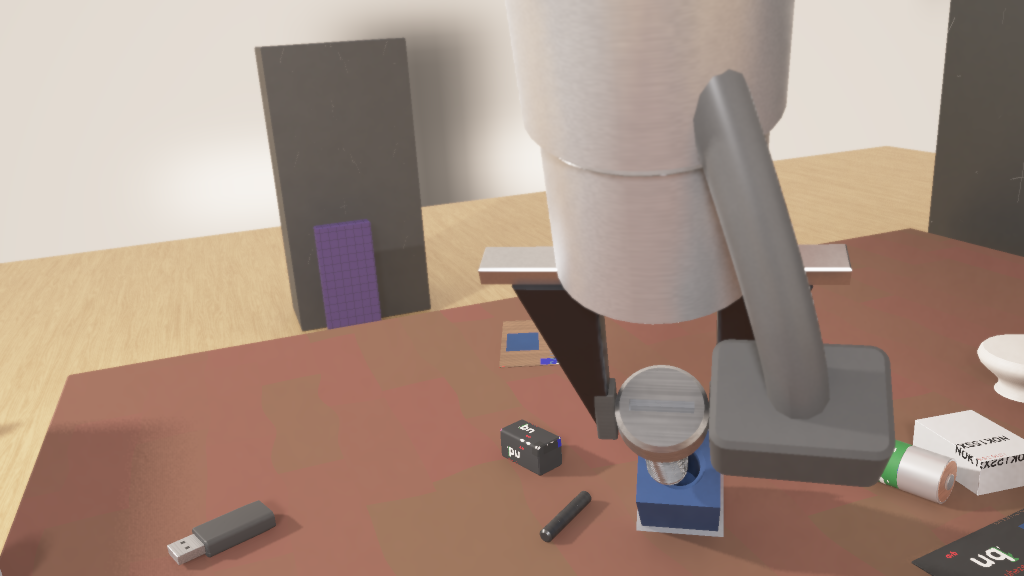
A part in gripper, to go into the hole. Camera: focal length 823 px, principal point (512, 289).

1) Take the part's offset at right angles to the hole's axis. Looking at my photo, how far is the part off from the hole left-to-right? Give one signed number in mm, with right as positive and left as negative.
-5 mm
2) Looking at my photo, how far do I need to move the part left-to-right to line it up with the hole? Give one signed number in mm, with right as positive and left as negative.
+5 mm
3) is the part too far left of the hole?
yes
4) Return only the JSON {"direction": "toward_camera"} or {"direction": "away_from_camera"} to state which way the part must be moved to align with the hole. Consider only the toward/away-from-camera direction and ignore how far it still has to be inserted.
{"direction": "away_from_camera"}
